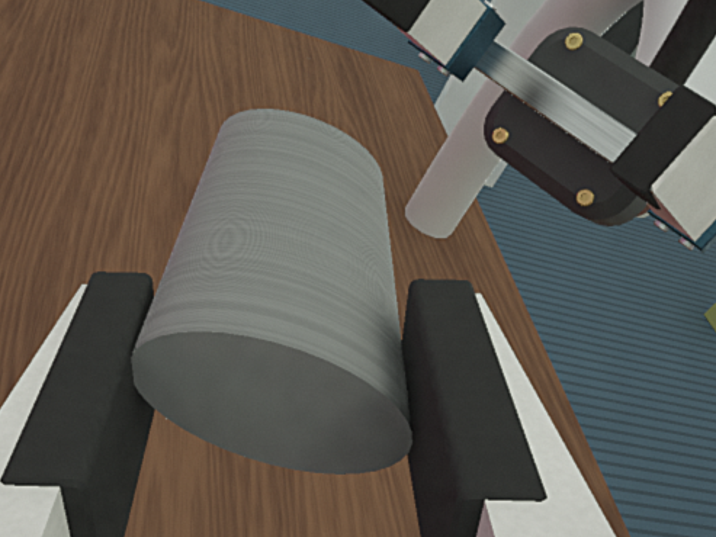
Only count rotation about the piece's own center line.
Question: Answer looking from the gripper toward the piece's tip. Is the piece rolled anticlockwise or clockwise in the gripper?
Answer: Clockwise
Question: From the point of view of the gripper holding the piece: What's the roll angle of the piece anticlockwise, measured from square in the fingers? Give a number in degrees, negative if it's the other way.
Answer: -20
